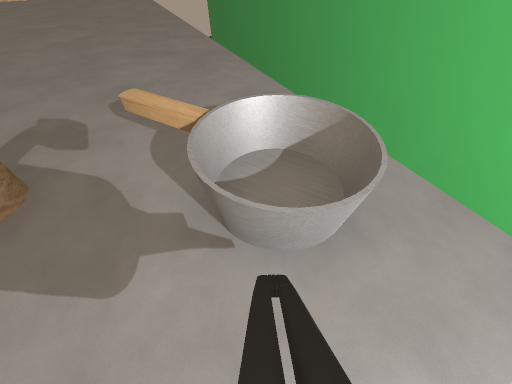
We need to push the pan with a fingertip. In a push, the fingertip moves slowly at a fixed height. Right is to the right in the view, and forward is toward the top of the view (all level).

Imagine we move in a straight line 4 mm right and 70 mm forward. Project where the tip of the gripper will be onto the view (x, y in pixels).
[272, 187]

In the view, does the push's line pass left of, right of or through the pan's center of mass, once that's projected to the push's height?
Through it

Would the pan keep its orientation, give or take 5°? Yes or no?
Yes
